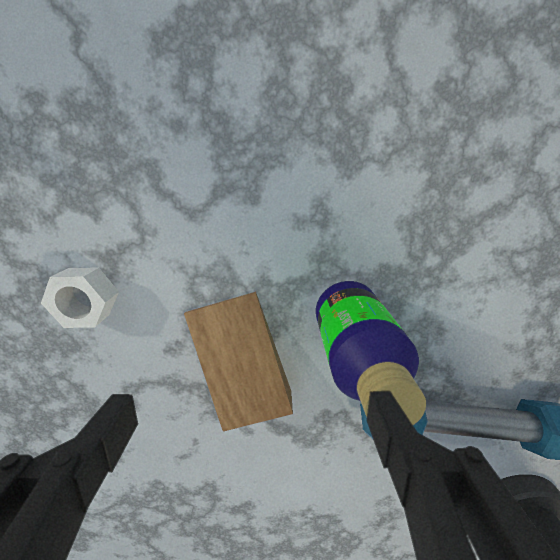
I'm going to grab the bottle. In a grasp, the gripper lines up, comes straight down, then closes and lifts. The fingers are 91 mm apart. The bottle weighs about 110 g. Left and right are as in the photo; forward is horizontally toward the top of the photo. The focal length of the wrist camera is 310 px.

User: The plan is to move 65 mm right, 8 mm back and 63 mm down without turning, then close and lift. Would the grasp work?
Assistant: Yes
